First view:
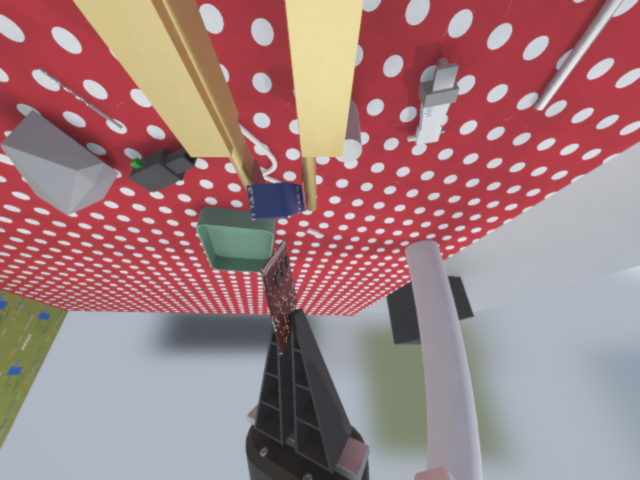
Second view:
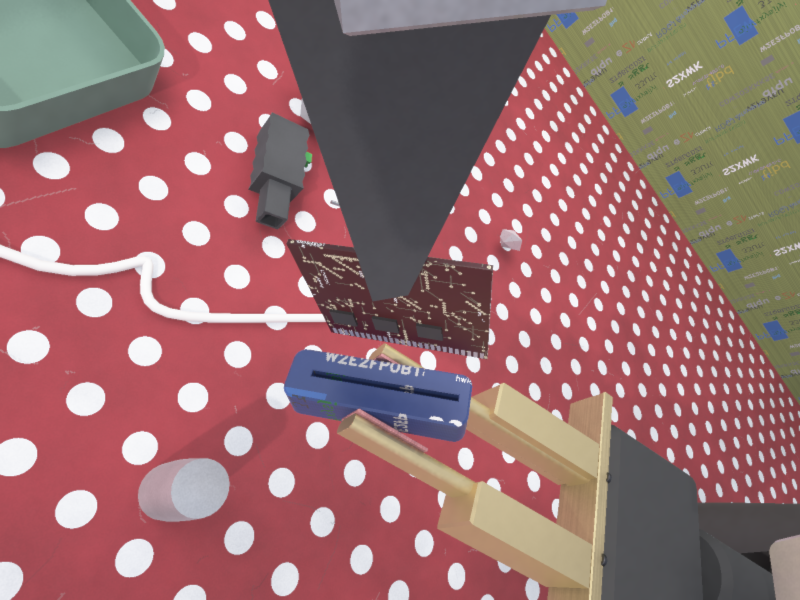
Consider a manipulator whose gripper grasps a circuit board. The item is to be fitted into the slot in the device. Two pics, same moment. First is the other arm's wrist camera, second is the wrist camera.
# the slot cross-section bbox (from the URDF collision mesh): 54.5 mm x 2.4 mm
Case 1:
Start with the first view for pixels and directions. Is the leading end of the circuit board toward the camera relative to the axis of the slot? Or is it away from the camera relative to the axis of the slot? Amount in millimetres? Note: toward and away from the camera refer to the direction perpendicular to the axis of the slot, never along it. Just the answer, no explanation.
toward, 5.5 mm
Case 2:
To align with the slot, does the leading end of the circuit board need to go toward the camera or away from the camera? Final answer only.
away
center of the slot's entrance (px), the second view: [383, 384]
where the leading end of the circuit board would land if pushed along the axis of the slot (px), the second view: [407, 372]
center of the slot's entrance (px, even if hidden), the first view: [285, 213]
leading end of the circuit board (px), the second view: [406, 343]
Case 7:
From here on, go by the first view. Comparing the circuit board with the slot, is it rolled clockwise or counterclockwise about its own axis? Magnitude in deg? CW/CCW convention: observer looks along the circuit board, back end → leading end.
clockwise, 3°
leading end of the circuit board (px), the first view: [274, 251]
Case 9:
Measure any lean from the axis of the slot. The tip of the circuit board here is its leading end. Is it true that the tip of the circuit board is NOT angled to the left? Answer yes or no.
no
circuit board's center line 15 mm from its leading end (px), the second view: [401, 321]
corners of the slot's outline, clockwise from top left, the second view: [312, 369], [458, 394], [457, 400], [310, 375]
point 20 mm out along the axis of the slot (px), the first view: [288, 246]
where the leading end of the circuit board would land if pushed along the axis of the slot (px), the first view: [270, 215]
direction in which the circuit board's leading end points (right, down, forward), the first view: [-0.15, -0.95, -0.26]
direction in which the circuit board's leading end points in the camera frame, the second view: [0.12, 0.53, 0.84]
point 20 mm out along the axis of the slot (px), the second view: [380, 358]
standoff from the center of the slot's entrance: 20.9 mm
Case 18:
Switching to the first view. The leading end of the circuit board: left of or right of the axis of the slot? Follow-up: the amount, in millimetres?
left, 8.5 mm
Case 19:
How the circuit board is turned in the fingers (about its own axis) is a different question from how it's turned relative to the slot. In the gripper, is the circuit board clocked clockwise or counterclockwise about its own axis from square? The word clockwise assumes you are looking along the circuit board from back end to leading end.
clockwise
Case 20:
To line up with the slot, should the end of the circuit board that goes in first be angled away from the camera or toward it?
away
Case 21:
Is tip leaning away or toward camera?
toward
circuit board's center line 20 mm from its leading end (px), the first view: [281, 282]
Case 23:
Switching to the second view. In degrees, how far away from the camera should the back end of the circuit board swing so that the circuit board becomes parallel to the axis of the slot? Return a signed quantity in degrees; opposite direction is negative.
+3
